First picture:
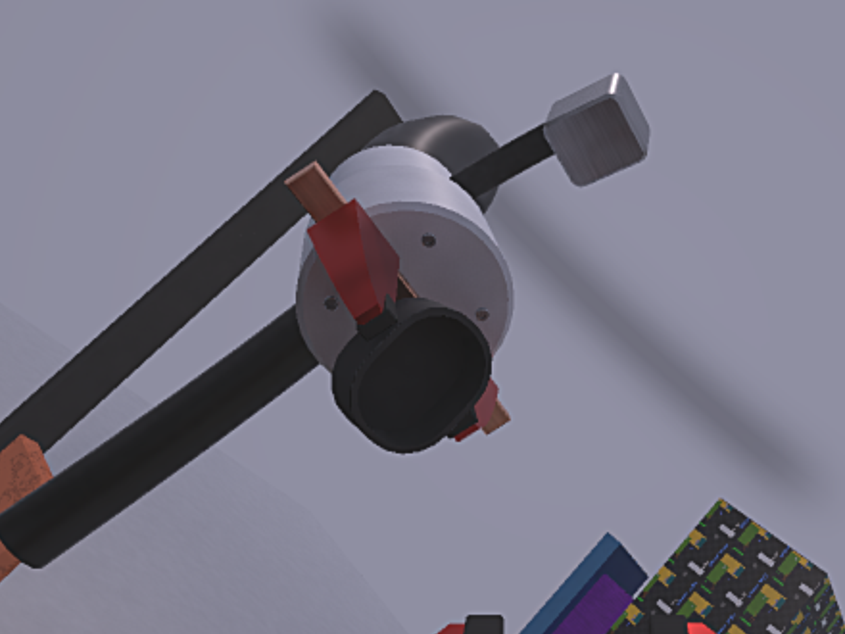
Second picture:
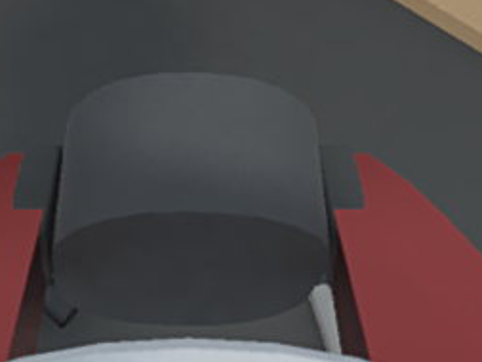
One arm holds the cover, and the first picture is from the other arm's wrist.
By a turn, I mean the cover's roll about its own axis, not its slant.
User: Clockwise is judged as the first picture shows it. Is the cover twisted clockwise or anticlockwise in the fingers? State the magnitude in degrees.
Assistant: anticlockwise, 4.9°
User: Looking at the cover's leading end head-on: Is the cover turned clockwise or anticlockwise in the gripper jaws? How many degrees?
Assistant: anticlockwise, 4.9°
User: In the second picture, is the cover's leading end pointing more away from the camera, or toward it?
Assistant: away
